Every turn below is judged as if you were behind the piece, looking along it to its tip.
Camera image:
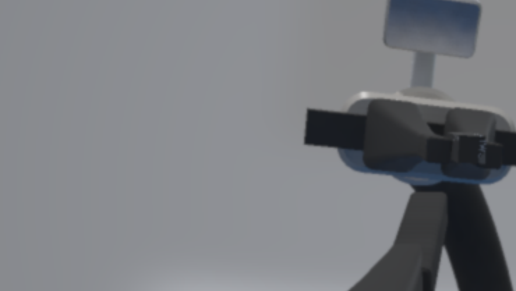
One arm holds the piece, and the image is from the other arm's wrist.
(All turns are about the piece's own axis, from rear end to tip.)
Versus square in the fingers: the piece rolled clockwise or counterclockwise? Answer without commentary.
clockwise
